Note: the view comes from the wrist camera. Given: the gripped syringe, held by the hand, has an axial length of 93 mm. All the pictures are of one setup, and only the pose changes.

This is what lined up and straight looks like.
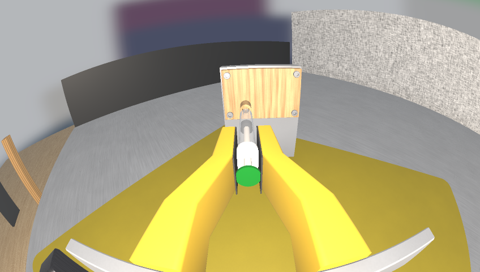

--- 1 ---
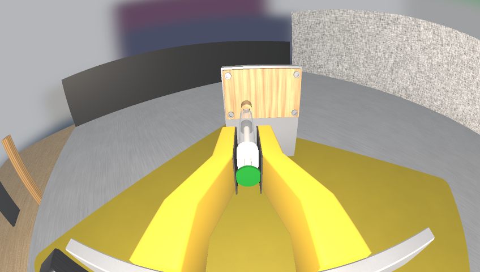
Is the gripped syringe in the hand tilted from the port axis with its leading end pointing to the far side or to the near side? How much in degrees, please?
0°
